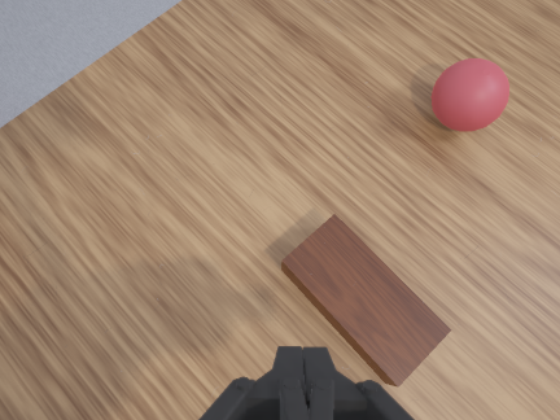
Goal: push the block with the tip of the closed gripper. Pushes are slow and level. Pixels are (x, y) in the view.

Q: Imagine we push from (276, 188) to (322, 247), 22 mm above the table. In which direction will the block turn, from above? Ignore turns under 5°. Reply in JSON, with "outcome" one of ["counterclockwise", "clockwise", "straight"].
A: {"outcome": "straight"}
